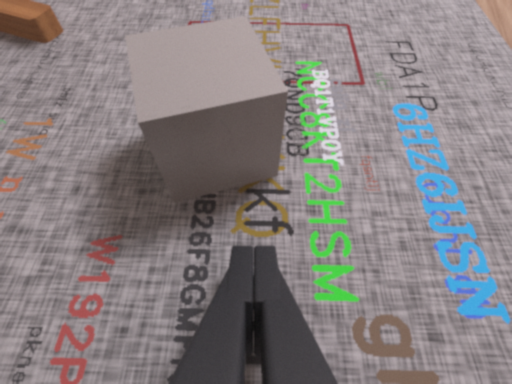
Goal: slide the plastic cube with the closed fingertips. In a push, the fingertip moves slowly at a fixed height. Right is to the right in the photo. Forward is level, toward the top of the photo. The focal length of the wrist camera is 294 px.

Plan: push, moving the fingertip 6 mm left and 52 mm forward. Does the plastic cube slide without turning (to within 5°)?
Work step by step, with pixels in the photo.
The push goes from (253, 268) to (242, 163).
In the photo, it goes mostly up.
The center of mass is at (208, 112). Projected to the push's height, it's at (213, 139).
The push's line passes right of the center of mass.
Pushing up, right of the center of mass, turns it counterclockwise.
Answer: No
